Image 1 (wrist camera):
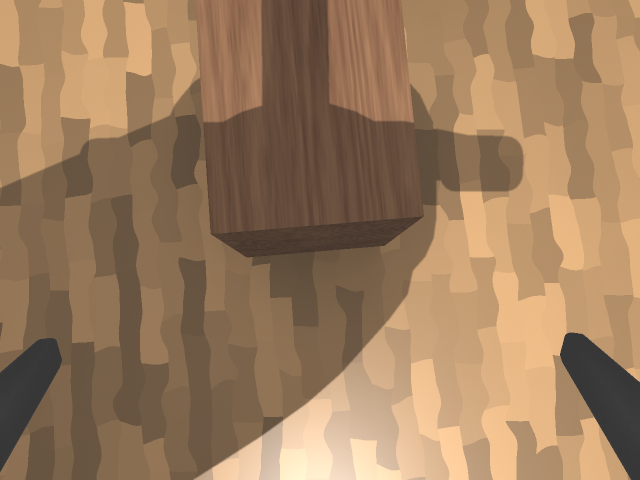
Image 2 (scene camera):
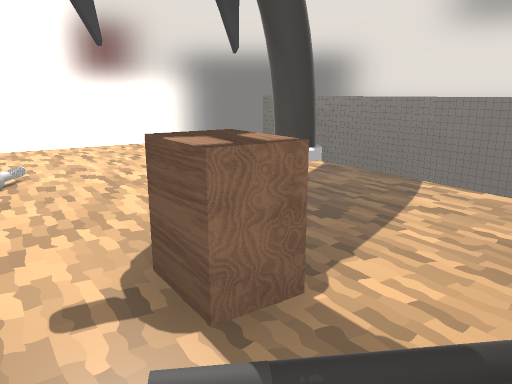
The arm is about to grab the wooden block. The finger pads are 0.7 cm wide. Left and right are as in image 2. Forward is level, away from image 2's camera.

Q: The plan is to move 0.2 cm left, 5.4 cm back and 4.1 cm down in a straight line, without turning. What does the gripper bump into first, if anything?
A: Nothing
